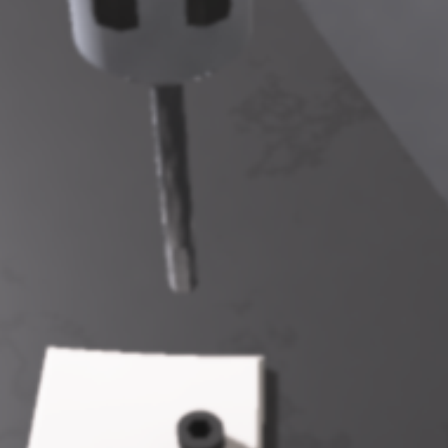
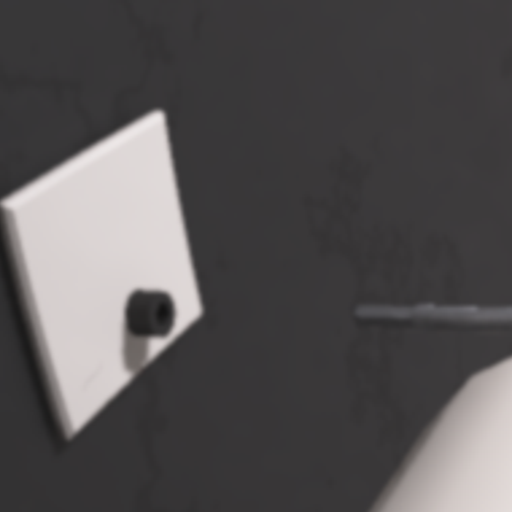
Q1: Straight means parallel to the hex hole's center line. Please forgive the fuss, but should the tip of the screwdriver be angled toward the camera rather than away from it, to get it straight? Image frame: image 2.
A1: No
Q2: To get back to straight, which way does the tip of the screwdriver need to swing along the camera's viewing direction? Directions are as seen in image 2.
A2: Away from the camera
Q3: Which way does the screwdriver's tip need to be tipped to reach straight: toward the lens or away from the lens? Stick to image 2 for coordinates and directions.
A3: Away from the lens, by 2°.
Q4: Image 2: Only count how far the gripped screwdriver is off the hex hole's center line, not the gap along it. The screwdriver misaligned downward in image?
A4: No
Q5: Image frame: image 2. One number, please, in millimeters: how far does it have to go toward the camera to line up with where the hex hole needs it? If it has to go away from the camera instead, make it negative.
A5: +2 mm
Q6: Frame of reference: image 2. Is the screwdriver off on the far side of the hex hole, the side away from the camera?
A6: Yes
